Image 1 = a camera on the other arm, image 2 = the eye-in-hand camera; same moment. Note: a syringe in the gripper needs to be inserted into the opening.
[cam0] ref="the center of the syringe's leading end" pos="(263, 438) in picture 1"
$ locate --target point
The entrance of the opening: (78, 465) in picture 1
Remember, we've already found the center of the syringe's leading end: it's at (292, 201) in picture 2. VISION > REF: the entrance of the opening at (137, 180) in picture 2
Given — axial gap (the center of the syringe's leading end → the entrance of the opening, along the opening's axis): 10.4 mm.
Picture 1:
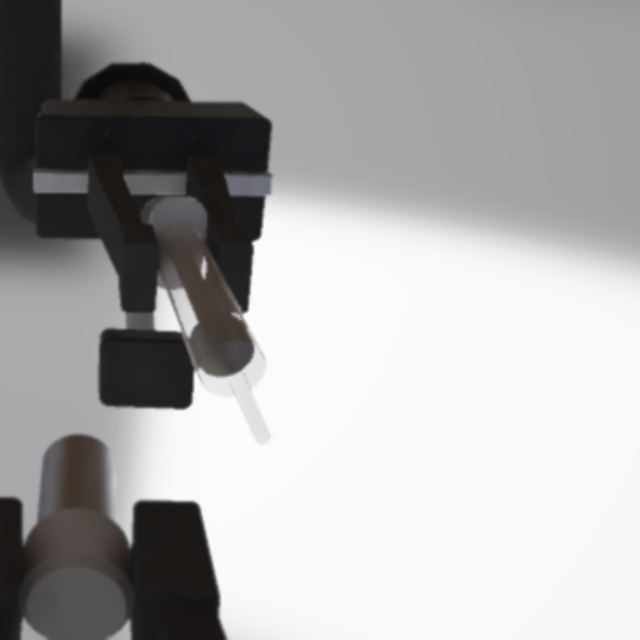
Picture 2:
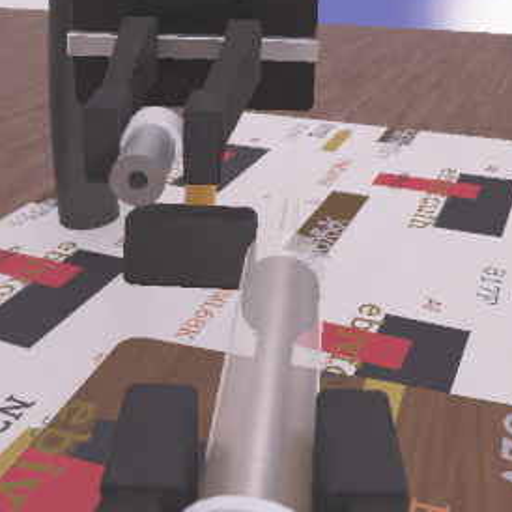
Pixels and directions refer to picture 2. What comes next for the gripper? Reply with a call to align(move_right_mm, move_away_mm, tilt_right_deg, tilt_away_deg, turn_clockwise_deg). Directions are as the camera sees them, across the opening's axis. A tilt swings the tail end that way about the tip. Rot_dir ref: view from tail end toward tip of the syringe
align(-34.2, 6.3, 4, -8, 0)
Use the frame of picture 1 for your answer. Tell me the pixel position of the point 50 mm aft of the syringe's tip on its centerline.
(201, 300)
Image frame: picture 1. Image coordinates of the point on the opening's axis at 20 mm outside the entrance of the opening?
(79, 403)
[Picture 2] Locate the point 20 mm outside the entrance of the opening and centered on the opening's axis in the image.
(120, 221)
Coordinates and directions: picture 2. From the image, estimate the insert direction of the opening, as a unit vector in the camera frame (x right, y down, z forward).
[0.01, -0.26, 0.96]
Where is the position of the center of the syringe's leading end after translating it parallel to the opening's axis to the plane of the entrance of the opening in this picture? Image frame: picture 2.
(291, 181)
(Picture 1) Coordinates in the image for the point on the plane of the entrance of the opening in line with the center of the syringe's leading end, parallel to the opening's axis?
(277, 474)
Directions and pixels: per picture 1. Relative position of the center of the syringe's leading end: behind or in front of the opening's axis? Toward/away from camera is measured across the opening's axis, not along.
behind
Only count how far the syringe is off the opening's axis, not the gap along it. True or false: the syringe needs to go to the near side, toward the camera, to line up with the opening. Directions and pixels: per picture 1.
True
